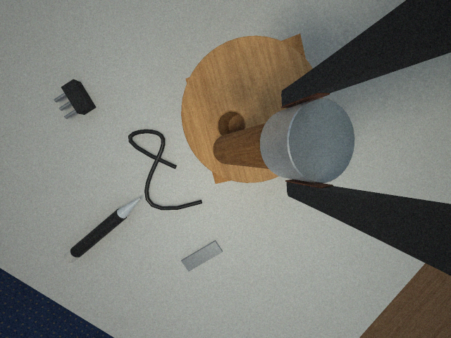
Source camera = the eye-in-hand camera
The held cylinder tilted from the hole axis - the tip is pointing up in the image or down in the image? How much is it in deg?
down, 7°
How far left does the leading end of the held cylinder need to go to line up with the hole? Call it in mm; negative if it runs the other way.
0.2
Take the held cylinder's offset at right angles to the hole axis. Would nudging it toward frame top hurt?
No
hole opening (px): (230, 125)
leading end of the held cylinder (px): (227, 149)
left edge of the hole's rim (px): (217, 125)
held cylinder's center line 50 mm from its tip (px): (250, 147)
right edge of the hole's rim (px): (244, 125)
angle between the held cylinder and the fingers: 0°
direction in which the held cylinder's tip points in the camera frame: [-0.33, -0.06, 0.94]
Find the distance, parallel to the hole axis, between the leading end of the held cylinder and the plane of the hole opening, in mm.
Hard to tell from nearly end-on: roughly 0 to 22 mm. A look from the side would help.
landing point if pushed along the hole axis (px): (231, 148)
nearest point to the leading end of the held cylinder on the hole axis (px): (226, 125)
